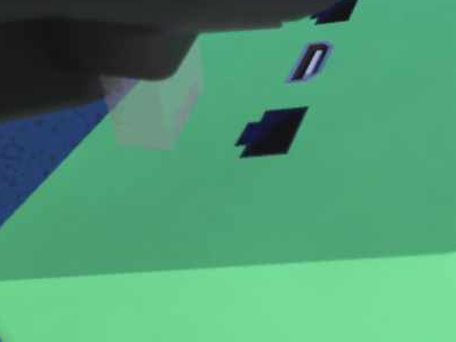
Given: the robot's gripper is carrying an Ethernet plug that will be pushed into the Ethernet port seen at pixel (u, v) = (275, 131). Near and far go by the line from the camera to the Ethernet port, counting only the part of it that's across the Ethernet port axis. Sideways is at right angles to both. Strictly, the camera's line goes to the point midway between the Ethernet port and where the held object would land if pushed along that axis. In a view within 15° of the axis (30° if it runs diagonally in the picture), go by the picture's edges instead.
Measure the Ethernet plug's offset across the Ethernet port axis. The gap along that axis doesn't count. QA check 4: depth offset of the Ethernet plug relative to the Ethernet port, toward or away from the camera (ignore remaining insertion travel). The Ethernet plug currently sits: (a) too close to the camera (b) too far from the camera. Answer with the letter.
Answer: a

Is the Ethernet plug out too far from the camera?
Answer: No

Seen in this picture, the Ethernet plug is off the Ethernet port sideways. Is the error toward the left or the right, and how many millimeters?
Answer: Toward the left, 13.8 mm

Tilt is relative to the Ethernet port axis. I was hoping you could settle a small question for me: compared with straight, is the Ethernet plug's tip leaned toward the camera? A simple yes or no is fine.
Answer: No

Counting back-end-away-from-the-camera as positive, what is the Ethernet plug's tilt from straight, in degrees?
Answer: -18 degrees

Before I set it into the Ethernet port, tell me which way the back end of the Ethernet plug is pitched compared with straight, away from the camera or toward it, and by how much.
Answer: Toward the camera by 18°

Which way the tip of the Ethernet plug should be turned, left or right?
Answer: It should be turned to the right.

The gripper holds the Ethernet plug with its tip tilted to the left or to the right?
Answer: The tip is tilted to the left.
